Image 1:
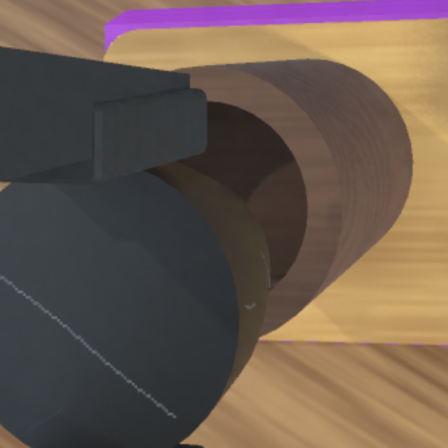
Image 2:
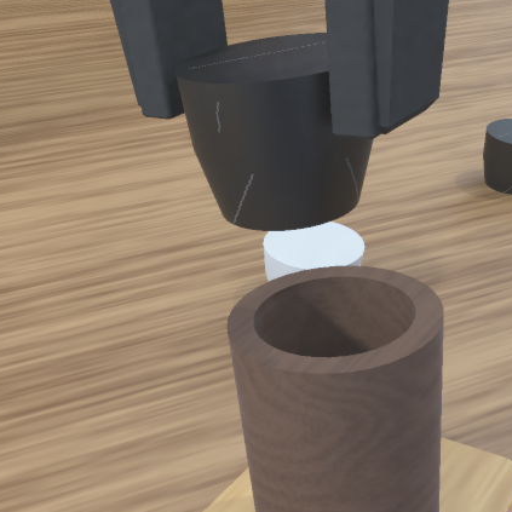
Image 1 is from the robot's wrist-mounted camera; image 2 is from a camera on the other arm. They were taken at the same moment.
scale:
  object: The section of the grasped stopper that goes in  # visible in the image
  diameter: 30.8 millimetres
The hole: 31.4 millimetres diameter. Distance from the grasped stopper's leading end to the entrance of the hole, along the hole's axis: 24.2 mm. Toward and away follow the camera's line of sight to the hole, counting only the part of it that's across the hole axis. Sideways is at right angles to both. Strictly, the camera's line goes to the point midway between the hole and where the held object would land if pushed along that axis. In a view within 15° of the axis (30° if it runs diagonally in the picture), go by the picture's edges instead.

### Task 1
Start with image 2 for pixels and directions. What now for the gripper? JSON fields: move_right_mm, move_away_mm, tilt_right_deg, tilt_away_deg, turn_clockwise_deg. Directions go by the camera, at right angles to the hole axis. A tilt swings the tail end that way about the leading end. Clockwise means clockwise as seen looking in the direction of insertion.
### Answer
{"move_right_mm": 6.3, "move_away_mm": 1.9, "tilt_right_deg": 0, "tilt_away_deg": 0, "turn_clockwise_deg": 0}
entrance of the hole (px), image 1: (205, 206)
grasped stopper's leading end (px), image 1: (178, 266)
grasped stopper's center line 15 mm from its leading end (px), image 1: (128, 292)
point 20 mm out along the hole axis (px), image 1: (152, 228)
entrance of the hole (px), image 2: (333, 313)
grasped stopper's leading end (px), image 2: (290, 202)
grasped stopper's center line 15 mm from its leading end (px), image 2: (282, 116)
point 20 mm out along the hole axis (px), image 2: (326, 217)
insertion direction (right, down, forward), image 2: [0.13, 0.83, 0.55]
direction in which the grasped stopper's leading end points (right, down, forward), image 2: [0.13, 0.83, 0.55]
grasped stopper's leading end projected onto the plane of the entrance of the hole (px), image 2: (301, 321)
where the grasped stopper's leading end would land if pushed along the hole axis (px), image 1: (239, 233)
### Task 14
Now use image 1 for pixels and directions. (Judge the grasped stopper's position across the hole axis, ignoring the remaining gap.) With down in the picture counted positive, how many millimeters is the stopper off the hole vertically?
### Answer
6 mm
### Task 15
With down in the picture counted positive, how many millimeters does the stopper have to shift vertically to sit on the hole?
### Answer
-6 mm
